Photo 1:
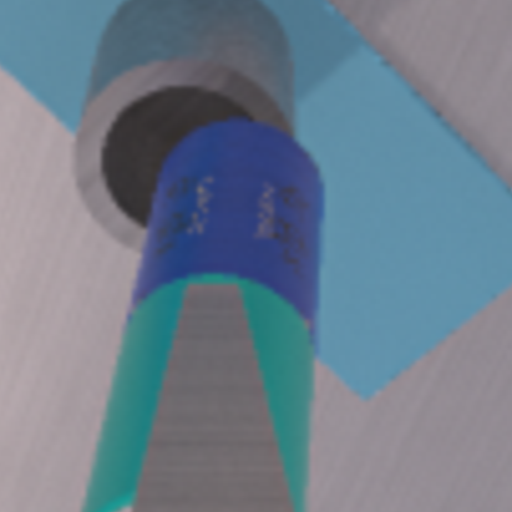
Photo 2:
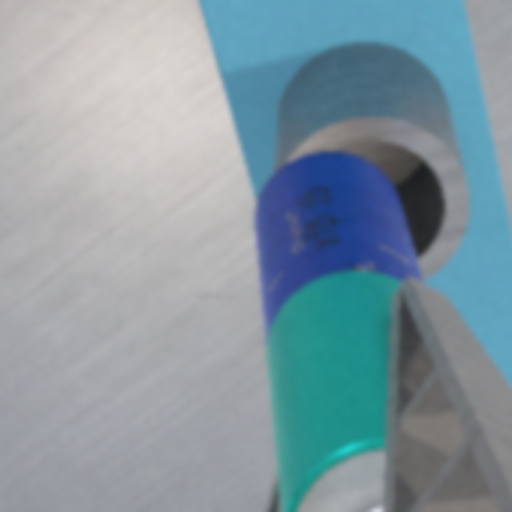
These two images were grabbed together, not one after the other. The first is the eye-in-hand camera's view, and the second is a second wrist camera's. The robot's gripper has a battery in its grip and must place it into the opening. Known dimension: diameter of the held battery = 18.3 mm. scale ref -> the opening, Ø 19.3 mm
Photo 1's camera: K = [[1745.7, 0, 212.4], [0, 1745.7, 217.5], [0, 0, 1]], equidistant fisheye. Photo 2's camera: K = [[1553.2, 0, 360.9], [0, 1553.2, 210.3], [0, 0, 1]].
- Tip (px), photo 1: (241, 193)
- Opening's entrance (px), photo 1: (184, 163)
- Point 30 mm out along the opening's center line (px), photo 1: (172, 288)
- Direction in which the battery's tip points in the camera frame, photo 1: [0.08, -0.48, 0.88]
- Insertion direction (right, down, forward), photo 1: [0.03, -0.44, 0.90]
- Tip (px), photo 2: (327, 217)
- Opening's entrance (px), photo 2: (371, 208)
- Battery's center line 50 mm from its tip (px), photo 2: (370, 435)
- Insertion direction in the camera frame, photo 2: [-0.03, -0.42, 0.91]
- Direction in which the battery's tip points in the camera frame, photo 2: [-0.10, -0.41, 0.91]
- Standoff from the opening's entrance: 8.8 mm
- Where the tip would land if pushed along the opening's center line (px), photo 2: (326, 188)
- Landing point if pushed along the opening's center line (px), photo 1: (242, 160)

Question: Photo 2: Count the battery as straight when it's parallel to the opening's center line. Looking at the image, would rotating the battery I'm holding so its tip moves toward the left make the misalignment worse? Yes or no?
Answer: Yes

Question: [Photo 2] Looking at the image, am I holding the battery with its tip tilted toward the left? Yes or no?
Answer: Yes

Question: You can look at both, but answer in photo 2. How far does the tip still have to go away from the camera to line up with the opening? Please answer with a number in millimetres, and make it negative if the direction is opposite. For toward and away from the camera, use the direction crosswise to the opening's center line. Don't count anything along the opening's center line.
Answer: +3.3

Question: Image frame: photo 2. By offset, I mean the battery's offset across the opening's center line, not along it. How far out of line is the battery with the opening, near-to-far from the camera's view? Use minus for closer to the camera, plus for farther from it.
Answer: -3.3 mm

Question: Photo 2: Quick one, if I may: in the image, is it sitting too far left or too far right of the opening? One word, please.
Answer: left

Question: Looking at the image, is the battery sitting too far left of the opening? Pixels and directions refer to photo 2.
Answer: Yes

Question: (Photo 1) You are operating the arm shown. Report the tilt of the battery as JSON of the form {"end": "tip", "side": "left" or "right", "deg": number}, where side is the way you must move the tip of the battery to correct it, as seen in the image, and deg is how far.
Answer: {"end": "tip", "side": "left", "deg": 3}

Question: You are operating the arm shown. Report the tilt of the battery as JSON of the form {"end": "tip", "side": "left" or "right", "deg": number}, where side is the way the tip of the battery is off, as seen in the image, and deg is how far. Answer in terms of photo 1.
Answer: {"end": "tip", "side": "right", "deg": 3}

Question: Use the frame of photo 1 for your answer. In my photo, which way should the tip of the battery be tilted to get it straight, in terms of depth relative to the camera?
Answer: Away from the camera
